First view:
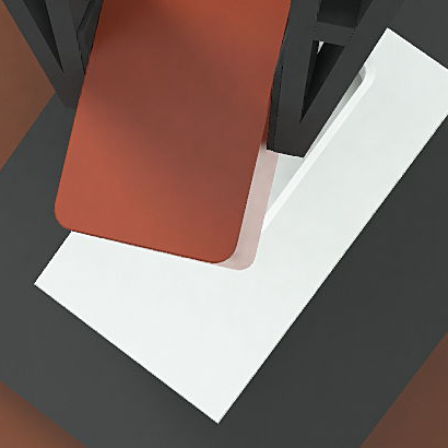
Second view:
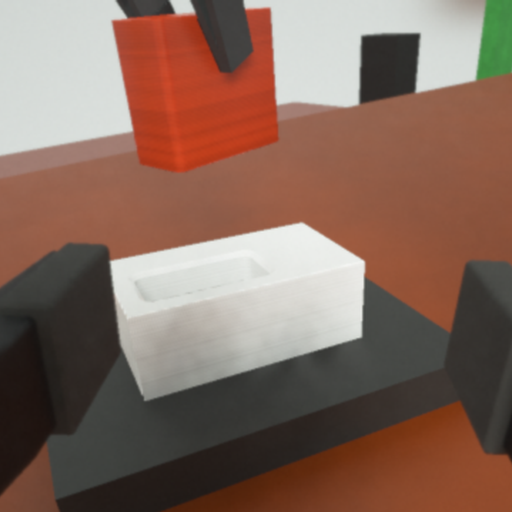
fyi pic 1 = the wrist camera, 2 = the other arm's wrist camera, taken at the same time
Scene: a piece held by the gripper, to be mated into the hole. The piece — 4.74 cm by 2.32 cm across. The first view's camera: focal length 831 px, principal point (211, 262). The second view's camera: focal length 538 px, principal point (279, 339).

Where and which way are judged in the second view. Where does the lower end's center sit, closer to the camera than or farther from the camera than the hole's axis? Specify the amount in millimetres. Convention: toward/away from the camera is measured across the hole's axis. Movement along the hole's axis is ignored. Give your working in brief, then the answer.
Lower end at (211, 151), hole at (201, 273)
Gap along the axis ≈ 44.3 mm
Pushed straight in, it lands at (224, 269)
Its miss has a component of 2.0 px farther from the camera
Scale that way ≈ 1.04 px/mm
Offset = 2.0 / 1.04 = 1.9 mm
=> 1.9 mm farther
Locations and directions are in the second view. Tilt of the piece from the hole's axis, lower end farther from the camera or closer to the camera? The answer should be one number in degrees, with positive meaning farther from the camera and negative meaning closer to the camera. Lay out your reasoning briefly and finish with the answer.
If it were straight, the piece would be seen about 78° from end-on
It's seen about 77° from end-on
Its back end leans 78 - 77 = 1° closer to the camera, so its lower end points farther from the camera
=> 1
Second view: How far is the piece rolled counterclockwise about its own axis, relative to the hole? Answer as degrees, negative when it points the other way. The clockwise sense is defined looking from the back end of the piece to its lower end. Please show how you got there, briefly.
Across its lower end, its midline runs from (157, 168) to (258, 137)
Matched to the hole, that would run from (144, 163) to (273, 141)
So it's rolled about 23° counterclockwise
=> 23
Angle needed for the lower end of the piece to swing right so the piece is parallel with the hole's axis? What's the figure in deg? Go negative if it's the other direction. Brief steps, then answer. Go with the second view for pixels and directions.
Lower end at (211, 151)
30 mm back along its center line: (199, 54)
If it were straight, that would be at (201, 54)
The difference has a component of 2.1 px left
At about 3.17 px/mm, that's 2.1 / 3.17 = 0.7 mm
Its back end leans asin(0.7 / 30) = 1° that way, so its lower end points right
=> -1
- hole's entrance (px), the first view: (262, 125)
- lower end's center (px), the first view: (216, 123)
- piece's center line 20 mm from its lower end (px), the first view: (203, 96)
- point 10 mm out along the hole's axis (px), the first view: (260, 117)
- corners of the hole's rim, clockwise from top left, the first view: (283, 3), (372, 66), (242, 245), (155, 181)
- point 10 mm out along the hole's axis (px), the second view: (198, 249)
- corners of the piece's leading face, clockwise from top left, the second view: (135, 163), (236, 134), (281, 140), (180, 173)
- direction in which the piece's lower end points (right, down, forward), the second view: [0.06, 0.84, 0.54]
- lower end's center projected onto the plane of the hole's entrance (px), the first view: (236, 155)
